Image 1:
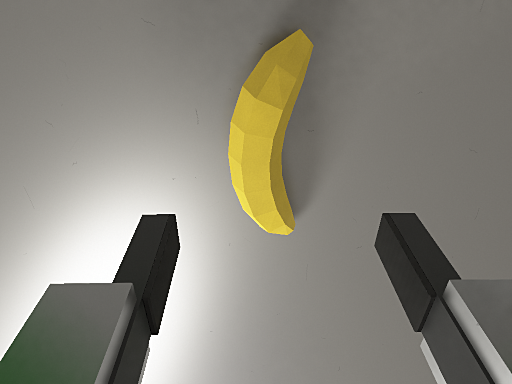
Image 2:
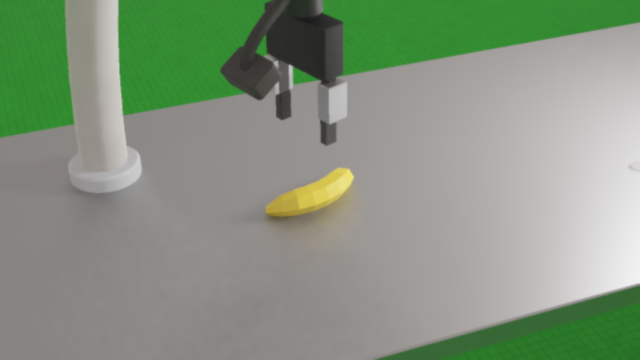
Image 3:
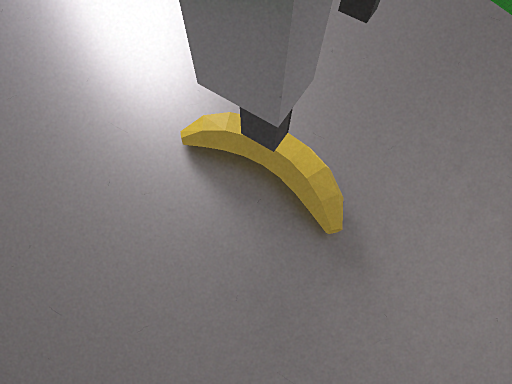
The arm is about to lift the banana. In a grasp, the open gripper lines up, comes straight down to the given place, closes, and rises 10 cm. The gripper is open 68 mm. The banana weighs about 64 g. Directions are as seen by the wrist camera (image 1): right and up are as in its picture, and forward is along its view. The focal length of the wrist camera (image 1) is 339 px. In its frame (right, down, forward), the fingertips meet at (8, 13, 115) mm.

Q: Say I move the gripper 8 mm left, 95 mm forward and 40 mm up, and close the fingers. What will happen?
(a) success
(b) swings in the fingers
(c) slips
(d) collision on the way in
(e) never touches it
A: a
